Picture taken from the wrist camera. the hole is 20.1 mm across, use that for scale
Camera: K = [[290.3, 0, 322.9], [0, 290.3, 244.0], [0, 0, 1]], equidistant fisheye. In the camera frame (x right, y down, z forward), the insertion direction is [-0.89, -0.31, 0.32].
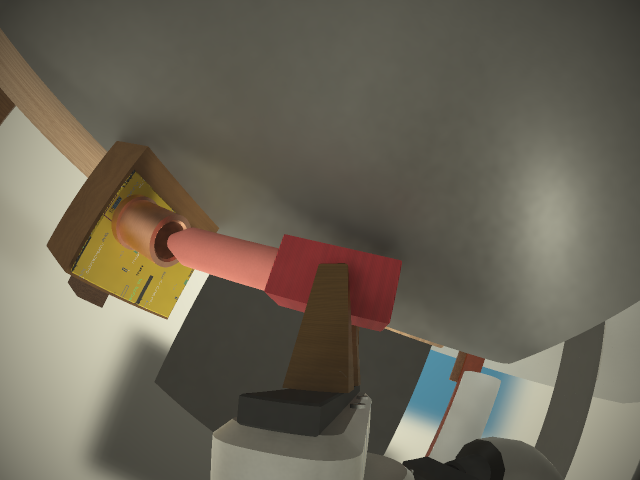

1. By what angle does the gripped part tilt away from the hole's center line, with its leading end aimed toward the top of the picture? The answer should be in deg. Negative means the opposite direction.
-8
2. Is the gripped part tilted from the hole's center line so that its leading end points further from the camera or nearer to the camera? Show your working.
If it were straight, the gripped part would be seen about 43° from end-on
It's seen about 51° from end-on
Its tail end leans 51 - 43 = 8° further from the camera, so its leading end points nearer to the camera
Answer: nearer
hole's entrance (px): (171, 241)
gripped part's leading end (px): (172, 241)
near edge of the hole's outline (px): (158, 234)
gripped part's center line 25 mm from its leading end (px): (211, 253)
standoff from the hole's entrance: 0.9 mm
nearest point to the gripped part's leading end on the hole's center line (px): (172, 241)
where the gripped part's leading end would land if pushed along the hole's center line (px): (171, 241)
